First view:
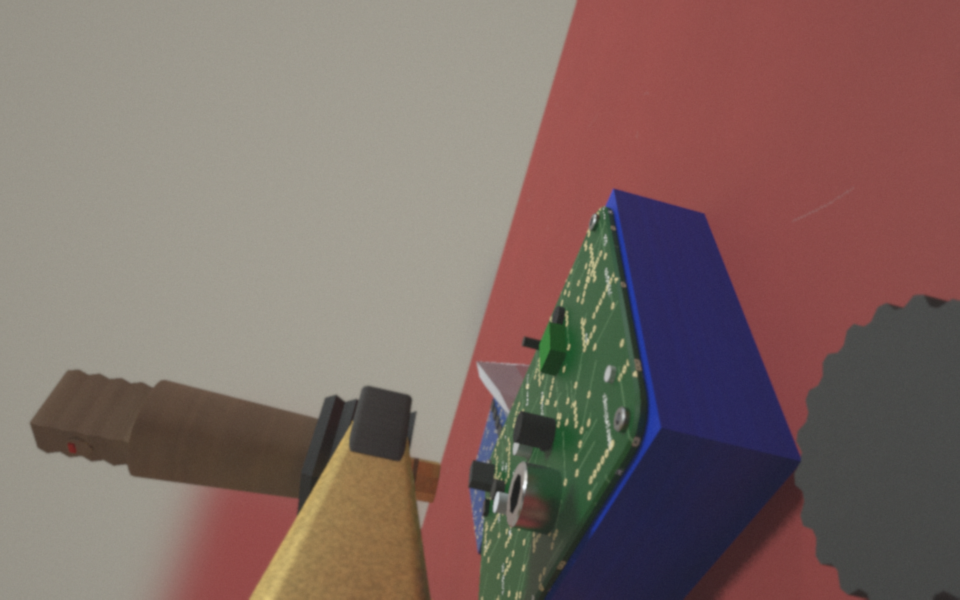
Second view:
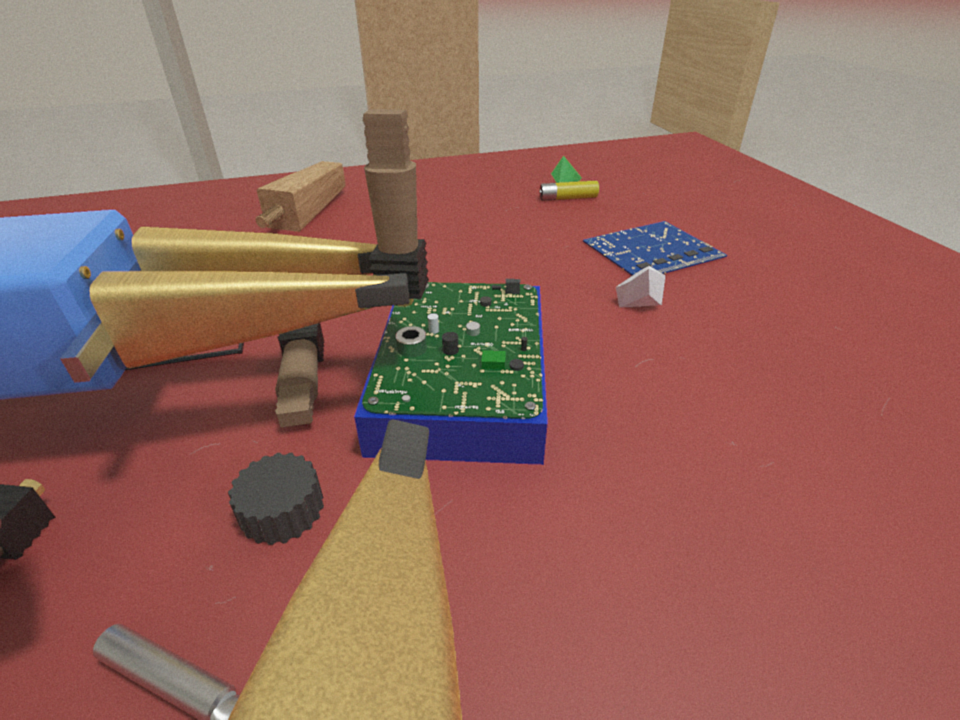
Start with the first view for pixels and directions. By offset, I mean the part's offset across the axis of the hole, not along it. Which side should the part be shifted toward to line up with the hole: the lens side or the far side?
the far side
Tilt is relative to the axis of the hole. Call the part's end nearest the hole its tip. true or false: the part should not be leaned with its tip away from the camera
false
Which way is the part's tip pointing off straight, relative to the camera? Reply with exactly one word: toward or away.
toward
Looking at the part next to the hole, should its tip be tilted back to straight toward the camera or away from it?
Its tip should be tilted back away from the camera.
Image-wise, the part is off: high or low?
Low
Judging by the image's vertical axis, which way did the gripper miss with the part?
Down
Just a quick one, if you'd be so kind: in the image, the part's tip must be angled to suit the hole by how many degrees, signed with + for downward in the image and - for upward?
+2°
